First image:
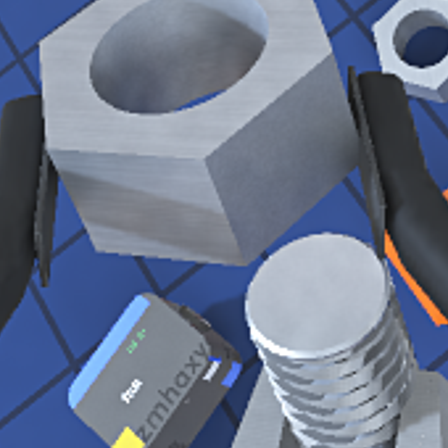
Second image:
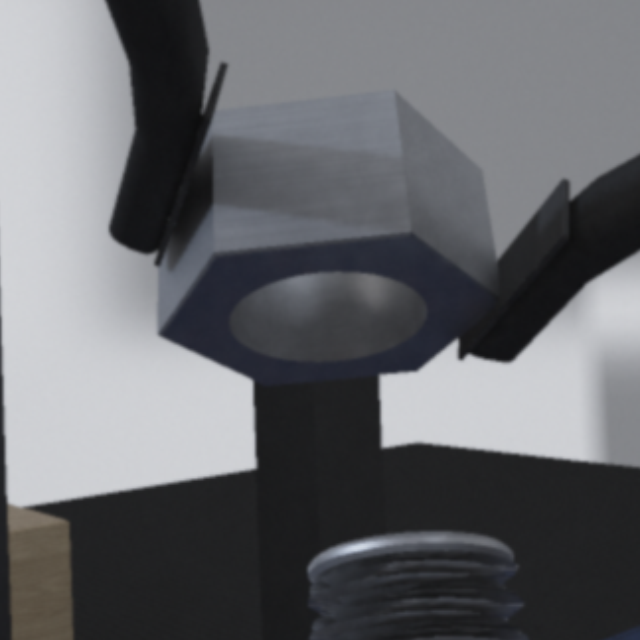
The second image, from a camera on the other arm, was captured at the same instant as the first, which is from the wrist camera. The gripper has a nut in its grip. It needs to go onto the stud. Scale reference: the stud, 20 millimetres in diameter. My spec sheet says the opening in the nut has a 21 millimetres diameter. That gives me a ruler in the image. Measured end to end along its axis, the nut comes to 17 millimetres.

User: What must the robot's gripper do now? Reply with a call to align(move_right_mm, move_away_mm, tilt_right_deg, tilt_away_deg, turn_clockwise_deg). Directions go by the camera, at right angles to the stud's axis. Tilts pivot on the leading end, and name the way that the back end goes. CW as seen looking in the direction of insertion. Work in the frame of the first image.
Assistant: align(5.1, -3.1, 0, 0, 0)
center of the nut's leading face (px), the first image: (219, 151)
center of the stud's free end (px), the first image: (316, 290)
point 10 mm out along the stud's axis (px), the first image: (297, 239)
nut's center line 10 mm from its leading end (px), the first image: (196, 91)
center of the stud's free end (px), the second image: (409, 558)
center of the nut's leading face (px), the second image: (328, 320)
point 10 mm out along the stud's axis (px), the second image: (399, 457)
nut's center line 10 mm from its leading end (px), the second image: (322, 240)
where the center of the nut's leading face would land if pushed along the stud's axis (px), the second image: (345, 563)
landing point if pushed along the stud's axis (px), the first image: (272, 287)
